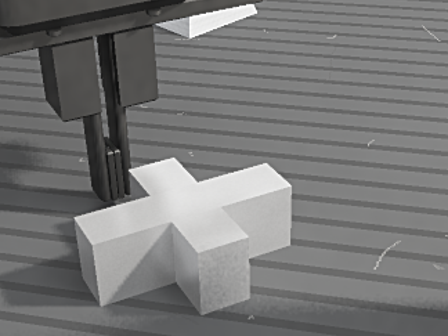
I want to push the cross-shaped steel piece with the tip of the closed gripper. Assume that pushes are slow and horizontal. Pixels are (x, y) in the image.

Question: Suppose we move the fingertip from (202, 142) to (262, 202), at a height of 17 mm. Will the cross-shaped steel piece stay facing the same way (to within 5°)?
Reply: No.
